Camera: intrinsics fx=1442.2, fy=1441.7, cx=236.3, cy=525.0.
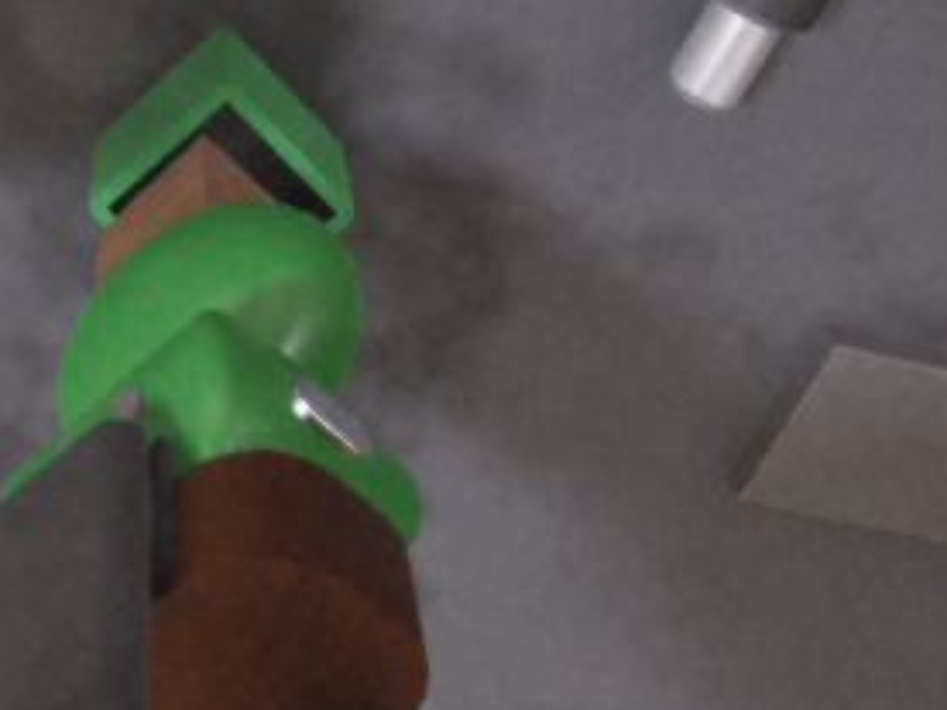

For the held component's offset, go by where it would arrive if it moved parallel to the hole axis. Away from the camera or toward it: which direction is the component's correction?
Away from the camera.
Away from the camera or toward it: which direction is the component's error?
Toward the camera.
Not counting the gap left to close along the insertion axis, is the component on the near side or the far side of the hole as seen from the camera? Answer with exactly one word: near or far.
near
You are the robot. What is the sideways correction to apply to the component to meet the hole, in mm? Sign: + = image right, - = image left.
+2 mm
